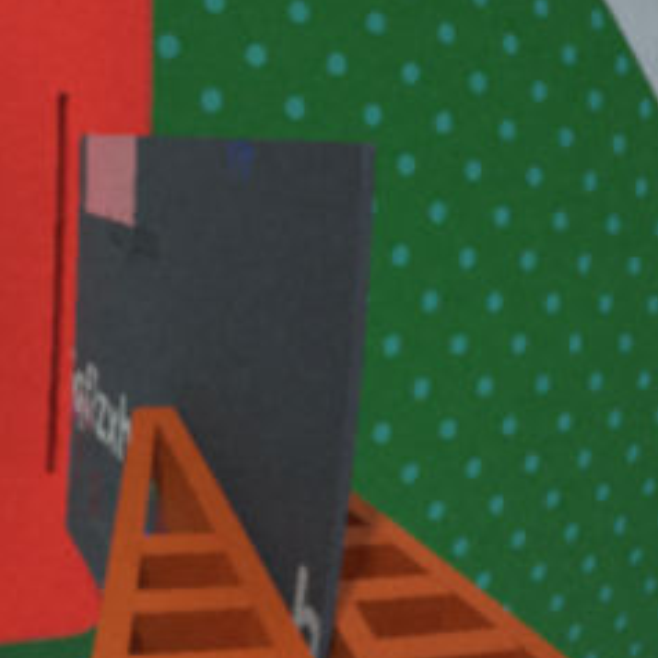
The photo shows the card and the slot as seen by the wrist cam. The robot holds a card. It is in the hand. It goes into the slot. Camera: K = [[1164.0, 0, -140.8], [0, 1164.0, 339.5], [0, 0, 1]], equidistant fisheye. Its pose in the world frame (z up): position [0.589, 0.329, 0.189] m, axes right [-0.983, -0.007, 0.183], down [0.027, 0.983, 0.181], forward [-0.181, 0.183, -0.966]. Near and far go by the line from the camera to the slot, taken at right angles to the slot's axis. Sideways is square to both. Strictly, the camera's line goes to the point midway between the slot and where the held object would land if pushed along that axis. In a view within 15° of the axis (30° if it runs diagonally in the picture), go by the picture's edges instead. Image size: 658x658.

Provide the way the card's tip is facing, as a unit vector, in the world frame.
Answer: [-0.17, 0.01, -0.99]
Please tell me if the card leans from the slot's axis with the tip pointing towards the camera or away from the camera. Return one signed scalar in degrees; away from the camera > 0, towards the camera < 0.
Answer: 9
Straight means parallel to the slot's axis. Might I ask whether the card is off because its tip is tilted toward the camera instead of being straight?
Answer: No
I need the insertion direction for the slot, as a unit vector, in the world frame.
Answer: [0.00, 0.00, -1.00]
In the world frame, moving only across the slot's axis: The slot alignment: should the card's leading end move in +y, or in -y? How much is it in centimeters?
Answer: -y, 0.5 cm
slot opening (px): (59, 288)
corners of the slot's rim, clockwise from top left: (59, 98), (69, 99), (56, 468), (47, 469)
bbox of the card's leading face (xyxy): [65, 145, 85, 517]
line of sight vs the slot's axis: 22°
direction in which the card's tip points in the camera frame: [-0.02, -0.18, 0.98]
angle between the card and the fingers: 18°
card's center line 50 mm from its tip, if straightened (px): (262, 430)
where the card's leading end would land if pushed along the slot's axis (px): (56, 326)
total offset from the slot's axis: 0.5 cm
